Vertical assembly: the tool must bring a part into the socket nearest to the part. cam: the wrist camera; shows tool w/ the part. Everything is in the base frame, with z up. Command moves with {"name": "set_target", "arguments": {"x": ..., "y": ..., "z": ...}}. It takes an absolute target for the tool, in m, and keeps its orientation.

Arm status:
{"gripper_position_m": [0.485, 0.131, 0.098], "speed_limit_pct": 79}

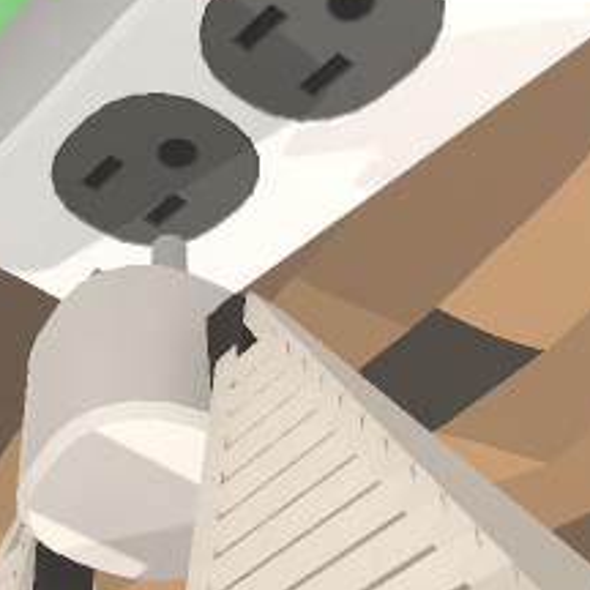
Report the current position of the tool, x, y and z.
[0.485, 0.131, 0.098]

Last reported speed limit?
79%

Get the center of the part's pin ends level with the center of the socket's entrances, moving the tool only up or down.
{"name": "set_target", "arguments": {"x": 0.485, "y": 0.131, "z": 0.071}}

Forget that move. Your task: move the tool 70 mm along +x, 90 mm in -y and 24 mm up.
{"name": "set_target", "arguments": {"x": 0.555, "y": 0.041, "z": 0.122}}
